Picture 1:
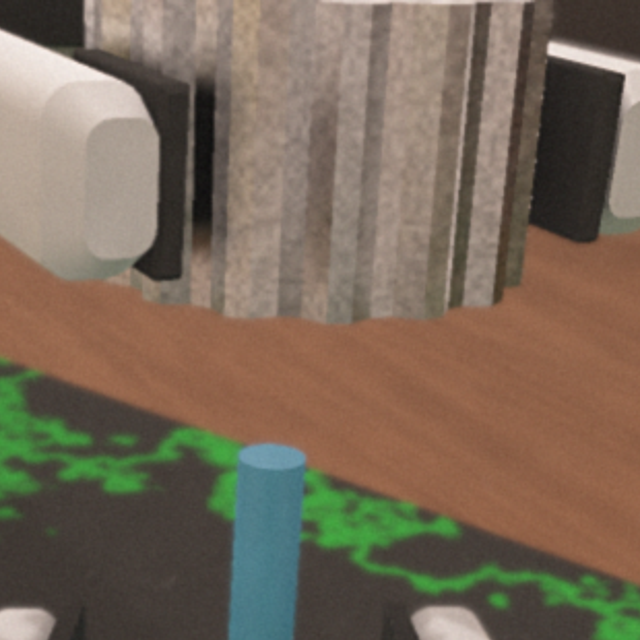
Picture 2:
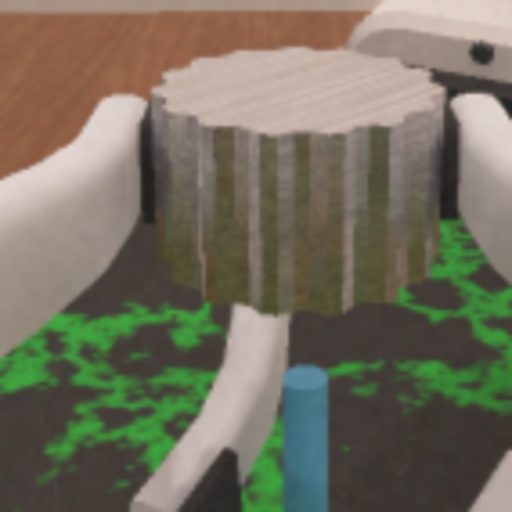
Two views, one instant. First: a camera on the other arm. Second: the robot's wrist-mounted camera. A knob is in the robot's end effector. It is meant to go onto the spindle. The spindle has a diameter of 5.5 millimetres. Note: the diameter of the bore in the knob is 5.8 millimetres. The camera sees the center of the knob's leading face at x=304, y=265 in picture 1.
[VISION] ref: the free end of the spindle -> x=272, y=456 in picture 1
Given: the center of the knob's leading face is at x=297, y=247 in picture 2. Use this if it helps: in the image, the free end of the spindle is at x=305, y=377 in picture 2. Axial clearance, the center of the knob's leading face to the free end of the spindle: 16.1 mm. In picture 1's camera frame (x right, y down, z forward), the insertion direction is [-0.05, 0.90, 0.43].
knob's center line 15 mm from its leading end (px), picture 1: x=314, y=57
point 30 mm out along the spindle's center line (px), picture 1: x=296, y=71
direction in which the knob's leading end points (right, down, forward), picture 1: [-0.03, 0.91, 0.41]
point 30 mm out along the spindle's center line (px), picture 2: x=305, y=139
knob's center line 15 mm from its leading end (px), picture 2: x=298, y=126
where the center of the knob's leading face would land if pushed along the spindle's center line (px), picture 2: x=298, y=370
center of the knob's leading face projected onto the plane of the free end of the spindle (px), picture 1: x=290, y=461
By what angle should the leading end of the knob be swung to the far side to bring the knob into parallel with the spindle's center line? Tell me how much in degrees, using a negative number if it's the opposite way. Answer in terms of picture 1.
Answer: 1
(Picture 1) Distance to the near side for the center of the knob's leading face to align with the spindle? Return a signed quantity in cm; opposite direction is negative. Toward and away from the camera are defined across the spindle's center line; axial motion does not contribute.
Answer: -0.09
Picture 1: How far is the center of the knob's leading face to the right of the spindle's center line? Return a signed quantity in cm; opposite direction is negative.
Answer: 0.15
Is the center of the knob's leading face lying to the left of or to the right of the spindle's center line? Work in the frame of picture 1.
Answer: right
